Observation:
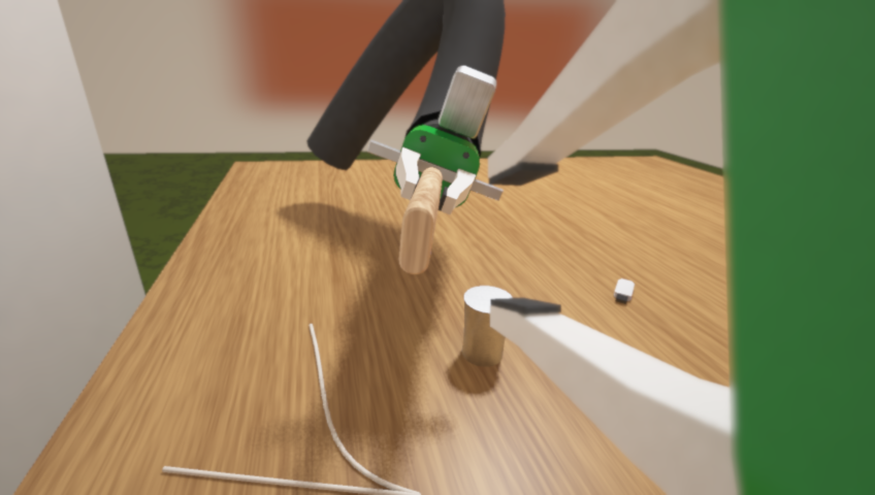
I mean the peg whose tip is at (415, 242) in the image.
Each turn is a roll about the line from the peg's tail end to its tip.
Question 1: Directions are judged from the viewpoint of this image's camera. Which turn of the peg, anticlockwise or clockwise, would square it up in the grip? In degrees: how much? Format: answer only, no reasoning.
14° clockwise
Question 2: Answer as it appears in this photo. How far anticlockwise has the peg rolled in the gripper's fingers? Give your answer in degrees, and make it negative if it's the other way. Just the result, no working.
14
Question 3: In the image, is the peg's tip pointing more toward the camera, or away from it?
toward
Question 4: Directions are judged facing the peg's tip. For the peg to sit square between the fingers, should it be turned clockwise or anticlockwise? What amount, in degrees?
14° clockwise
